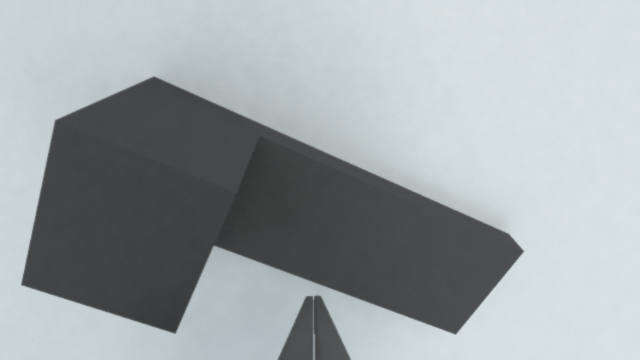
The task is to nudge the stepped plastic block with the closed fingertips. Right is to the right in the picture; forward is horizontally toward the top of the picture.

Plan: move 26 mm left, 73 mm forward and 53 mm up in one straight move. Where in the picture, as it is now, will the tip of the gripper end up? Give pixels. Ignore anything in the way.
(22, 80)

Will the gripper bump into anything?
No.

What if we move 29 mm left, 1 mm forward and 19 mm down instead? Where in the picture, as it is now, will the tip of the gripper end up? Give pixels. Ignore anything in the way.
(228, 262)

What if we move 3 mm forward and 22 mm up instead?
(314, 358)
